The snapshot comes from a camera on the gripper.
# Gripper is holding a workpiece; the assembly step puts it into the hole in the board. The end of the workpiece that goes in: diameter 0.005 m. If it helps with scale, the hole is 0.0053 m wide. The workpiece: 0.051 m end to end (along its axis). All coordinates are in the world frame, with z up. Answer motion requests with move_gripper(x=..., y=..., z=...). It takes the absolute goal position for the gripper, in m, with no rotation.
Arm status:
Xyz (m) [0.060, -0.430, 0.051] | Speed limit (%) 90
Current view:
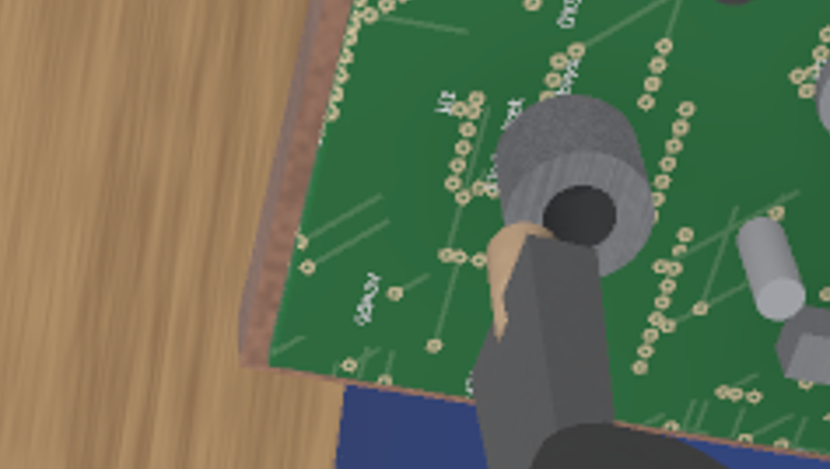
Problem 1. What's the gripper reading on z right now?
0.051
